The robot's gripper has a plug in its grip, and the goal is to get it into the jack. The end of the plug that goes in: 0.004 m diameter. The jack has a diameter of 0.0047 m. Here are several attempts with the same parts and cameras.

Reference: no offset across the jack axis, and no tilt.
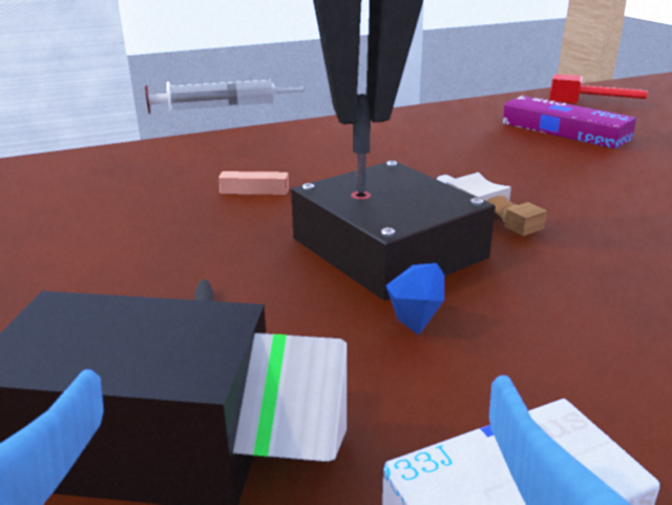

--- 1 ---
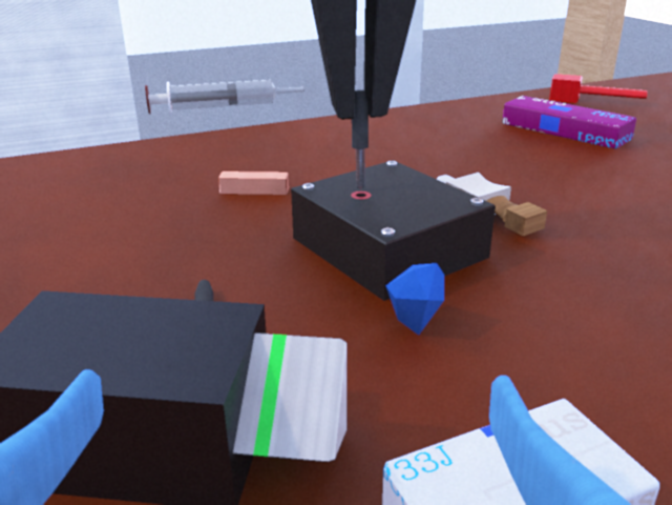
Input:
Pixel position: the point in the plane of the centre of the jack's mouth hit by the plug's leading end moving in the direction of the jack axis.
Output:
(360, 190)

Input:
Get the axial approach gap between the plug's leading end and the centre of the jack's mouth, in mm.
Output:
1.4

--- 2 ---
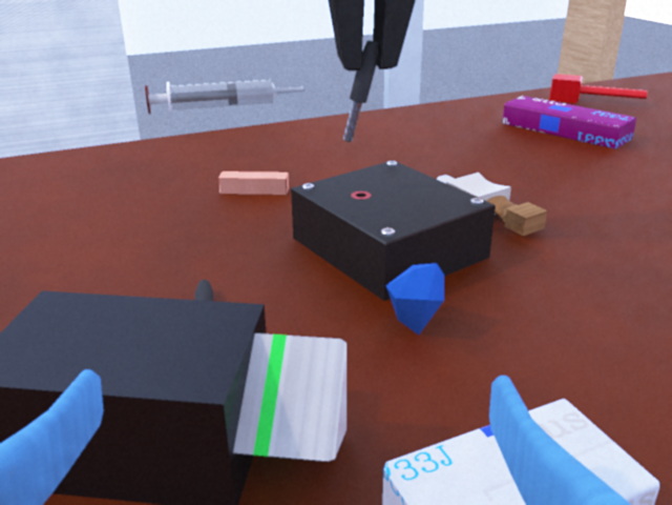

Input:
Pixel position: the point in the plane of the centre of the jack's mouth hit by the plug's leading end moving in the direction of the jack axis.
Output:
(347, 190)

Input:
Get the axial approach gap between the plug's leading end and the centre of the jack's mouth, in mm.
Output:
22.5
